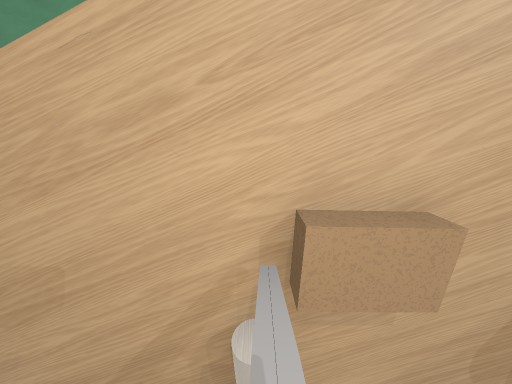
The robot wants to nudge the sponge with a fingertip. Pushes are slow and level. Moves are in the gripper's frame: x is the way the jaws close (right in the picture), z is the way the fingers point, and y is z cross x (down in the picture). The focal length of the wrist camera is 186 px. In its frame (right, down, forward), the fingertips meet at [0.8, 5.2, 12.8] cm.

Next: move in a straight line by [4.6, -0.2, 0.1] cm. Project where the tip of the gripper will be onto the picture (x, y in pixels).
[334, 265]

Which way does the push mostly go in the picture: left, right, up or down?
right

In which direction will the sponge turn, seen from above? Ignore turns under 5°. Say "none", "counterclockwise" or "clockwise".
none
